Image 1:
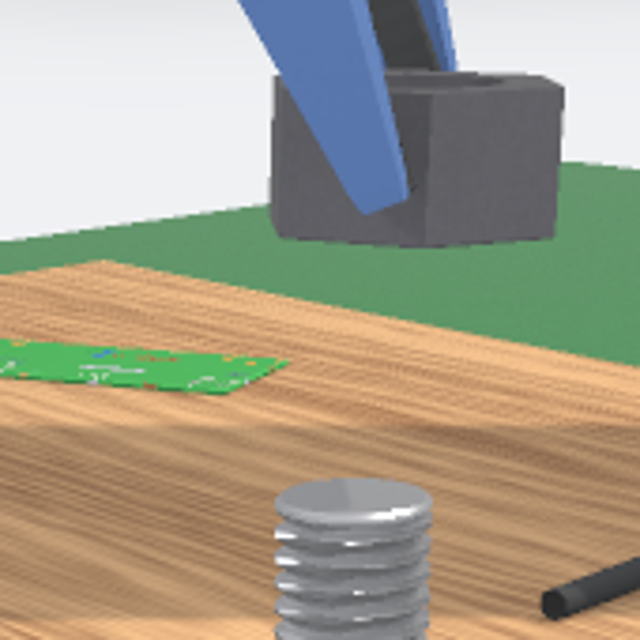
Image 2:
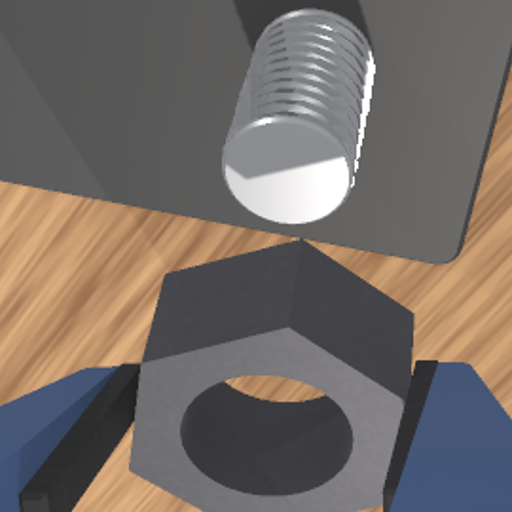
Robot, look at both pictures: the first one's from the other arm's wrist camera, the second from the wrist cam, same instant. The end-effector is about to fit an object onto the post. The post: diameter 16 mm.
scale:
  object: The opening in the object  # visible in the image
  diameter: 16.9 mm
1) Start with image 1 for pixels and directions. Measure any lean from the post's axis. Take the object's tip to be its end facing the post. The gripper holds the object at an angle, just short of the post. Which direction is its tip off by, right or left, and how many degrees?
Left, 2 degrees
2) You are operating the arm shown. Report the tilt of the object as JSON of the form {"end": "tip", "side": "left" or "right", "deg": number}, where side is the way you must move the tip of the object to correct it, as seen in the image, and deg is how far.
{"end": "tip", "side": "right", "deg": 2}
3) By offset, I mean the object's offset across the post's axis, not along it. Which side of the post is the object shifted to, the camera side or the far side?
The far side, 2 mm.
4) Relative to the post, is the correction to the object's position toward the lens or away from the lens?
Toward the lens
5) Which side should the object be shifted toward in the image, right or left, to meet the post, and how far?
Left, 5 mm
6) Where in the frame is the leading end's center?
[407, 228]
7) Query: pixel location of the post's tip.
[353, 495]
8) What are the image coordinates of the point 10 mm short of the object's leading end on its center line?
[413, 120]
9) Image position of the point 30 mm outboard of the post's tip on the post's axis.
[358, 185]
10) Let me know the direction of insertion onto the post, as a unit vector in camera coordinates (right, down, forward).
[0.04, 0.93, 0.37]
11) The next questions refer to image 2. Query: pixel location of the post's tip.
[287, 173]
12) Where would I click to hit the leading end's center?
[281, 344]
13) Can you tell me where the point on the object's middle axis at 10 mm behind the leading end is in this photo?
[271, 411]
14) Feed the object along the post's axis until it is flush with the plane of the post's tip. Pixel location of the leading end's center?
[312, 203]
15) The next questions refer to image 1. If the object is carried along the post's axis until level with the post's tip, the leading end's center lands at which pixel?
[402, 491]
